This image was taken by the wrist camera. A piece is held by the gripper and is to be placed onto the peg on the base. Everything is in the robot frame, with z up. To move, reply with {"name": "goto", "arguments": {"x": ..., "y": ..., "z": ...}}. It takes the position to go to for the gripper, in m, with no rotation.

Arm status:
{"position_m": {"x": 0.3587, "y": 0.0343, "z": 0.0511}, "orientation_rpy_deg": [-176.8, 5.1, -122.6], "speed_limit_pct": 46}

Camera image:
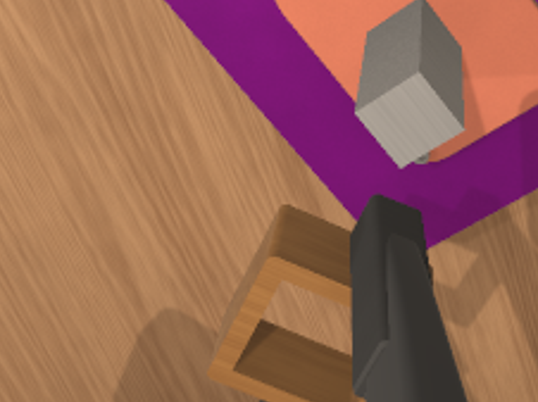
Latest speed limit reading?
46%
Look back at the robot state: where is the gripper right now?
{"x": 0.3587, "y": 0.0343, "z": 0.0511}
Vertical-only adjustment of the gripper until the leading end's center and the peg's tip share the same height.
{"name": "goto", "arguments": {"x": 0.3587, "y": 0.0343, "z": -0.0197}}
